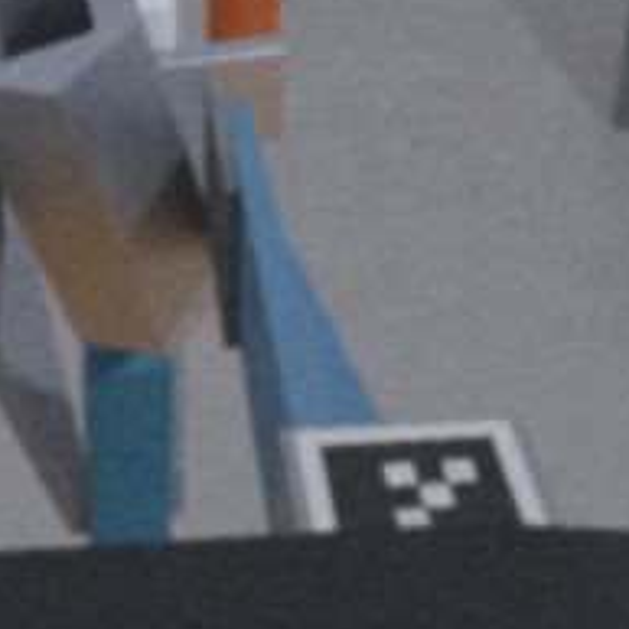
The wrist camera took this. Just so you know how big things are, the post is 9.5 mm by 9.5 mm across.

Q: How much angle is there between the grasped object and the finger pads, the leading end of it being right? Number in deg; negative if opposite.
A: 12
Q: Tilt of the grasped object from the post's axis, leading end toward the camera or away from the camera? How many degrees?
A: Away, 15°
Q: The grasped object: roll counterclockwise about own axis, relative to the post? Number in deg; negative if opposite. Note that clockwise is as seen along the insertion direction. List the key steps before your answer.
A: Across its leading end, its midline runs from (70, 303) to (221, 253)
Matched to the post, that would run from (71, 304) to (221, 252)
So it's rolled about 1° clockwise
Answer: -1
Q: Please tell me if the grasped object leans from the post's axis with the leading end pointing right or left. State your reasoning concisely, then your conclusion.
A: Leading end at (146, 278)
30 mm back along its center line: (83, 125)
If it were straight, that would be at (146, 65)
The difference has a component of 62.9 px left
At about 9.72 px/mm, that's 62.9 / 9.72 = 6.5 mm
Its rear end leans asin(6.5 / 30) = 13° that way, so its leading end points right
Answer: Right
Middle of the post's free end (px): (125, 335)
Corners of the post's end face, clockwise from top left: (87, 316), (151, 306), (166, 354), (99, 365)
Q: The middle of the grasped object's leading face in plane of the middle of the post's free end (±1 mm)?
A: No
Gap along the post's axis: 8.4 mm
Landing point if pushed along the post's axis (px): (146, 331)
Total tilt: 20°
